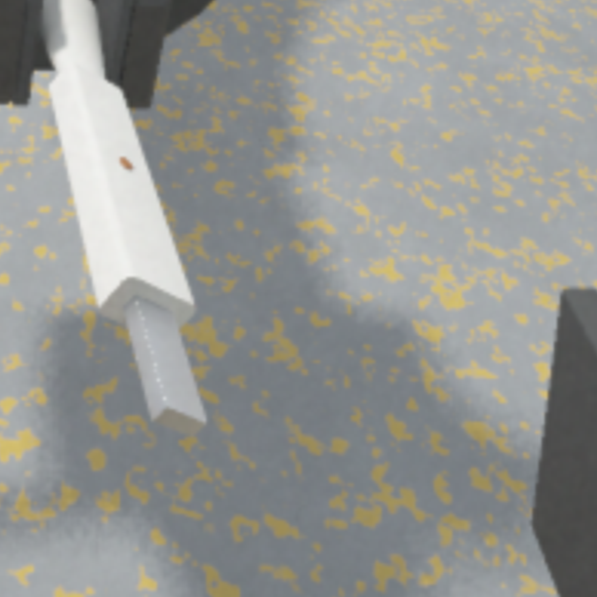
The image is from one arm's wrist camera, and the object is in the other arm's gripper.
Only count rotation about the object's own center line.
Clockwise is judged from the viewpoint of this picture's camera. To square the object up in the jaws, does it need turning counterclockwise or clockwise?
counterclockwise
